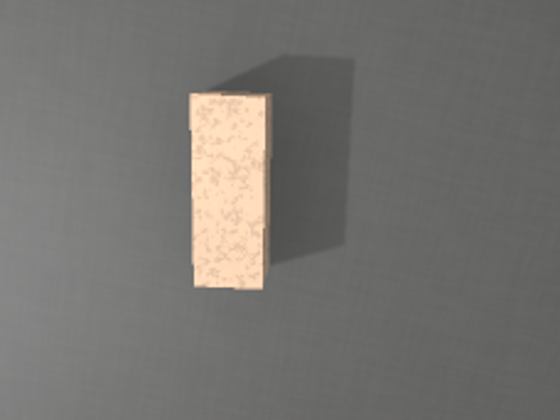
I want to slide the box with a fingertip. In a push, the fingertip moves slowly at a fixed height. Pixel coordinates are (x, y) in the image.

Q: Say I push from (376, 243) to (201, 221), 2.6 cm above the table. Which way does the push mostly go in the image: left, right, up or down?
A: left

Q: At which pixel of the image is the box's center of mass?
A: (233, 188)

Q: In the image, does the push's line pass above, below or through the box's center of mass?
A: Below it

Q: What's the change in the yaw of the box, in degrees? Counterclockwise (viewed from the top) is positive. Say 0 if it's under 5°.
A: -47
